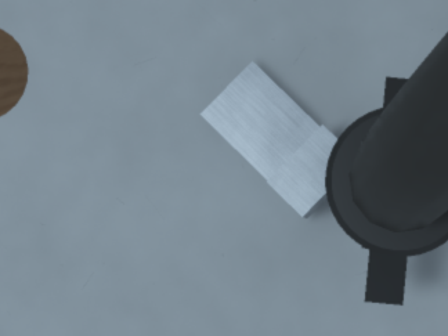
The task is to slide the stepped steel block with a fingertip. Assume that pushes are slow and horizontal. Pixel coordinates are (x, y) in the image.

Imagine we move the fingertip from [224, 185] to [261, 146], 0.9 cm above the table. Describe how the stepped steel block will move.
It slides, and turns clockwise by about 25° (seen from above).
